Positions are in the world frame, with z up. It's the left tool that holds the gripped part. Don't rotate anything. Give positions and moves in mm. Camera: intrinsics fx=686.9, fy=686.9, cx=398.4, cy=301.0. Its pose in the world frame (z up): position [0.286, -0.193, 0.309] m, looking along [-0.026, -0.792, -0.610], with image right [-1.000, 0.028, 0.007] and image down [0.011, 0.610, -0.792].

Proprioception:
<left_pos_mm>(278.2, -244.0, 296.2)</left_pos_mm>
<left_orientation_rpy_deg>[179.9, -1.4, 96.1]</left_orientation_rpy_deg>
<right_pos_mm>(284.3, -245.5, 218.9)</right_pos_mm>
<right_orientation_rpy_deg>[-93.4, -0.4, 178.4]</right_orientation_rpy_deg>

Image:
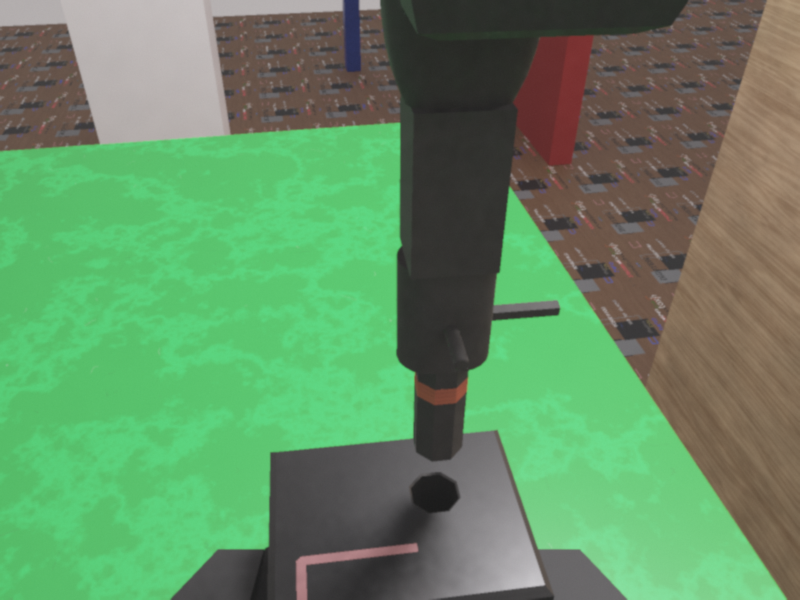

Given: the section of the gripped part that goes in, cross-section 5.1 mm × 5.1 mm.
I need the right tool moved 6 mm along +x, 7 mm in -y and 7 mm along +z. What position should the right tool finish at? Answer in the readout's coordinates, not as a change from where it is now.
(290.3, -252.5, 225.9)
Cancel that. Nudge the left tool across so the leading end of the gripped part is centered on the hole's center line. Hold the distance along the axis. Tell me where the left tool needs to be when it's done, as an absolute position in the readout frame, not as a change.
(278.2, -244.0, 296.2)
